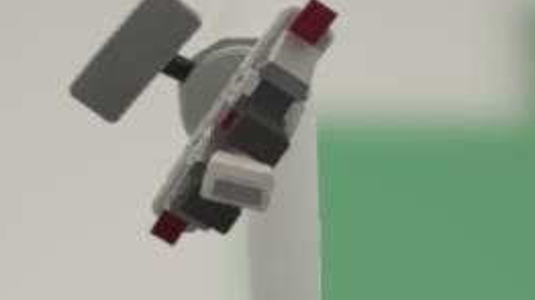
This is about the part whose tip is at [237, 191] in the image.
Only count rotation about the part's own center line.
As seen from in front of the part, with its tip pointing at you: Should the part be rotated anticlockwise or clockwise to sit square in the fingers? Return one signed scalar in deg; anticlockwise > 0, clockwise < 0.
-19
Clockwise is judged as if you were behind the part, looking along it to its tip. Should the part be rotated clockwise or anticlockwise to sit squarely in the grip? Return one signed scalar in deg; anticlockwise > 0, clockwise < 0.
19
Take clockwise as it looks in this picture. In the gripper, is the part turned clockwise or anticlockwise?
anticlockwise
